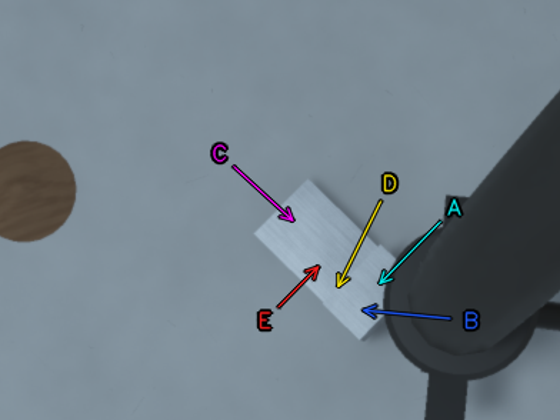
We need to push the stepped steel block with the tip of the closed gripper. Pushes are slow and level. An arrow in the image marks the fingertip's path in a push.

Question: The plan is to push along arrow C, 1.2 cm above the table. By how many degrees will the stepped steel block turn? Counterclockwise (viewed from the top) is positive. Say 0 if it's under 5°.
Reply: 0
